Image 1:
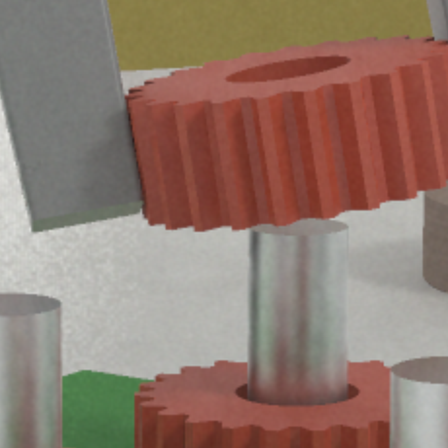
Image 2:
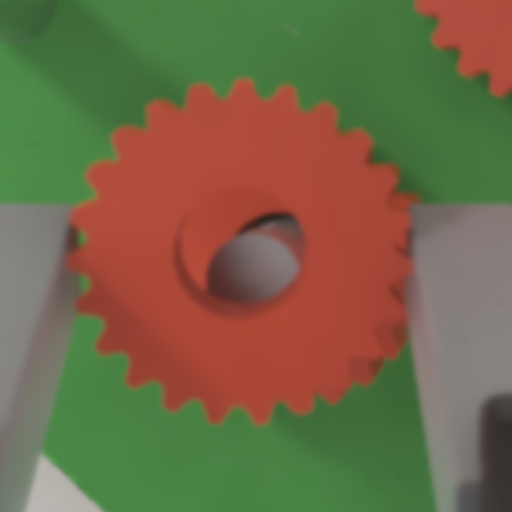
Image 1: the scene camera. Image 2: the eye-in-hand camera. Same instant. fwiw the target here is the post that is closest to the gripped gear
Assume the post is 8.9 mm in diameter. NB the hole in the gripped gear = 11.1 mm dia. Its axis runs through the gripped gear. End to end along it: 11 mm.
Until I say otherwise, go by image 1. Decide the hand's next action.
Swing the gripped gear's tail end 9° to the right, pivoting on its leading end. Move the gripped gear 0.1 cm to the left and 0.4 cm further from the camera. Then guide it straight on.
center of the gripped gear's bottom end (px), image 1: [307, 190]
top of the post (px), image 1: [298, 226]
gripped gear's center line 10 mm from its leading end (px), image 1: [289, 78]
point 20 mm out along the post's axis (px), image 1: [299, 2]
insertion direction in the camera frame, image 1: [-0.01, 0.99, 0.10]
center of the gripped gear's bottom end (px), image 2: [243, 241]
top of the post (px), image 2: [253, 282]
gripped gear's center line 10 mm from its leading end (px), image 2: [240, 252]
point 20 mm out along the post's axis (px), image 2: [209, 308]
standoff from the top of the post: 0.4 cm
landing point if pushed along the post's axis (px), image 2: [250, 238]
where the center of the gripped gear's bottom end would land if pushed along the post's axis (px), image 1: [307, 234]
